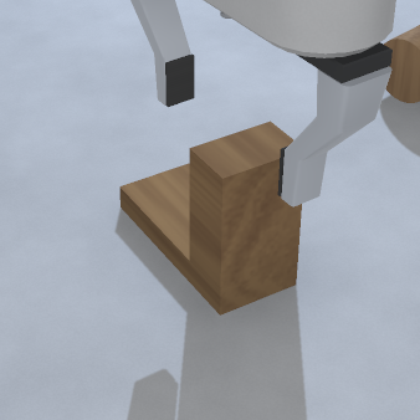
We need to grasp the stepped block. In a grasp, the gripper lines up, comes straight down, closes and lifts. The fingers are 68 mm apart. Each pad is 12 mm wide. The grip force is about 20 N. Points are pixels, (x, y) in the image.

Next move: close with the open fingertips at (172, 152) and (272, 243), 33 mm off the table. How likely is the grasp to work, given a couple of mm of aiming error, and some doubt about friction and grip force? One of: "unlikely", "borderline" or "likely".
likely
